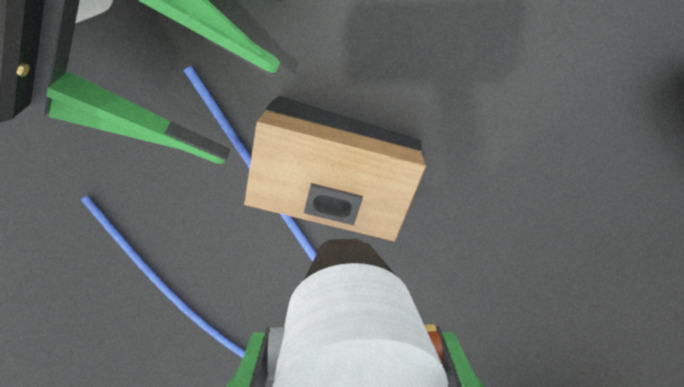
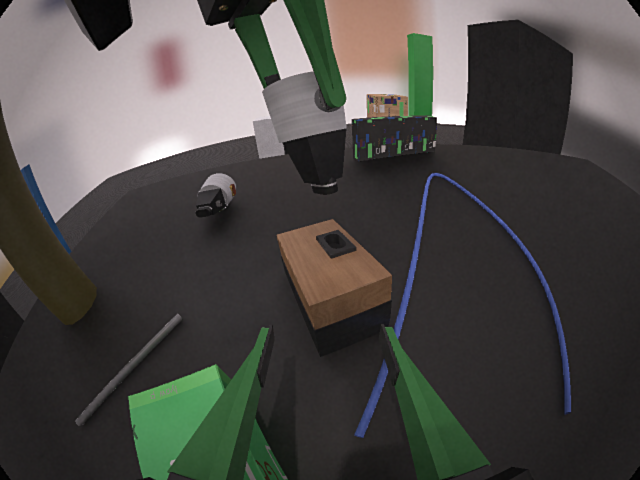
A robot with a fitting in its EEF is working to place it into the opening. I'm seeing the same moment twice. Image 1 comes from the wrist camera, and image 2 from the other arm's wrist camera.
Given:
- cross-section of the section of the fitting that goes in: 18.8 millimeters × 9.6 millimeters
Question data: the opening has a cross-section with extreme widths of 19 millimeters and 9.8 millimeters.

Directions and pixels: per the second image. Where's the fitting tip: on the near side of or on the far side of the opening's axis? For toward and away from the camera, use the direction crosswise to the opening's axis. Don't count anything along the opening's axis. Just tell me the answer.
Far side
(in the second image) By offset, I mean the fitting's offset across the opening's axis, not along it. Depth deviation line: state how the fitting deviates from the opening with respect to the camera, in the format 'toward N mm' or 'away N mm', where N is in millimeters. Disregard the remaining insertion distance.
away 6.3 mm
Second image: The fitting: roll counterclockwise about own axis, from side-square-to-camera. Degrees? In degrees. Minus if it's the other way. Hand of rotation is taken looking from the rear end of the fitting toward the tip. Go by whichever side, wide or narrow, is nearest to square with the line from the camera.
31
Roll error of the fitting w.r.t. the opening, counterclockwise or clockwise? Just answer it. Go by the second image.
Counterclockwise
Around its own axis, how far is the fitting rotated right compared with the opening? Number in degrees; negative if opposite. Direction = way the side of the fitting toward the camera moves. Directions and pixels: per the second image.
14
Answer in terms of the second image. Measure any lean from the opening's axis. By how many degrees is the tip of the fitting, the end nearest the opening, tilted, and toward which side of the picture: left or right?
5° to the right
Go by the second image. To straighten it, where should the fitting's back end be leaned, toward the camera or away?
It should be leaned toward the camera.
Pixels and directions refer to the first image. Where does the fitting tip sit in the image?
(343, 248)
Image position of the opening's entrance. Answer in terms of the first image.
(332, 206)
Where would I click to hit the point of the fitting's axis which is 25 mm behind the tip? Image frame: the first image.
(348, 291)
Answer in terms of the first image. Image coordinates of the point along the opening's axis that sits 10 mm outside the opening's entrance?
(331, 218)
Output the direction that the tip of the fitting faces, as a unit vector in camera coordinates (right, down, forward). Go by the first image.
[-0.07, -0.46, 0.89]
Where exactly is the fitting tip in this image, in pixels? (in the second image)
(325, 191)
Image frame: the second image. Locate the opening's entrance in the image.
(334, 240)
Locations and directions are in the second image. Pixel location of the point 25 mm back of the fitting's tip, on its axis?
(315, 148)
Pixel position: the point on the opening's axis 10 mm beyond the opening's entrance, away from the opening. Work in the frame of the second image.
(333, 226)
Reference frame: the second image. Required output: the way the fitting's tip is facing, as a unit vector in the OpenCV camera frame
[0.22, 0.88, 0.42]
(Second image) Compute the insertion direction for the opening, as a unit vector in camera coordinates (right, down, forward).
[0.13, 0.86, 0.50]
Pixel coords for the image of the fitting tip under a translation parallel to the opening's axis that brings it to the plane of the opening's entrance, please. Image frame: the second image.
(331, 236)
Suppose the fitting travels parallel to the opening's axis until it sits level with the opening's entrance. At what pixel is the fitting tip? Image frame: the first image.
(346, 210)
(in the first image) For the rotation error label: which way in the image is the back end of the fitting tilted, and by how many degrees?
Right, 6°
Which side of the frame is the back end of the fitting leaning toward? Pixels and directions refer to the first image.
Right
